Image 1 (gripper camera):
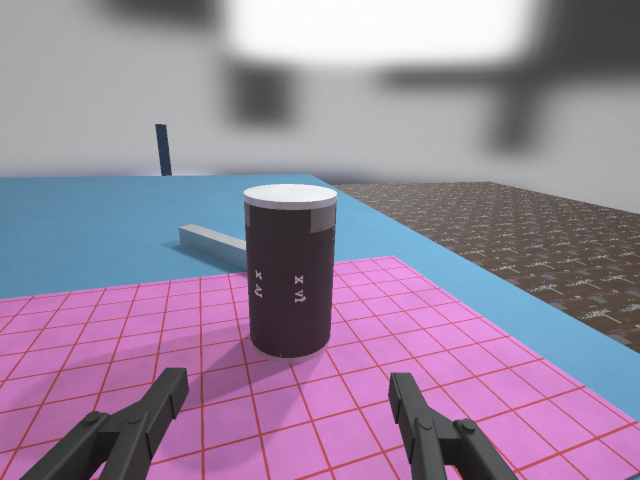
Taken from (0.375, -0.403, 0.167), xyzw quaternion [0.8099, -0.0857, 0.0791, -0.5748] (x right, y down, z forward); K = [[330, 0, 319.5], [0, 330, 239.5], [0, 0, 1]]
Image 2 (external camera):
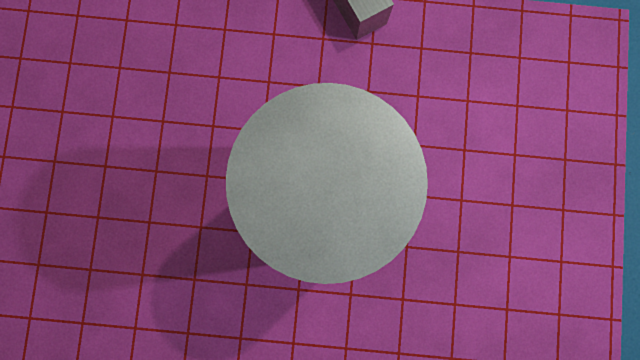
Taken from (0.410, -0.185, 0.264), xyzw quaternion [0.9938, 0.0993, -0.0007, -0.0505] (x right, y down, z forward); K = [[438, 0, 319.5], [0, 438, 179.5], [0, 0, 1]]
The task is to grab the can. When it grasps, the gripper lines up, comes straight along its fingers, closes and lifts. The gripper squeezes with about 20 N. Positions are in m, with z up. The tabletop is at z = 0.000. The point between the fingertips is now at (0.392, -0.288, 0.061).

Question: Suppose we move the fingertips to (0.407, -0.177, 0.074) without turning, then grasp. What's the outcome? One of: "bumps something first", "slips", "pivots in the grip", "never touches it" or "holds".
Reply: holds

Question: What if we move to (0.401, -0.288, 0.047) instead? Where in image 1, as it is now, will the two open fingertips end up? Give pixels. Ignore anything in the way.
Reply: (213, 401) and (405, 405)

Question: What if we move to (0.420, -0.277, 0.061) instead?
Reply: (251, 355) and (432, 359)

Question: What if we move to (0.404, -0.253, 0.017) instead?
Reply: (226, 394) and (376, 397)

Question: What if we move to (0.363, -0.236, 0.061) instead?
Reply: (145, 321) and (302, 325)
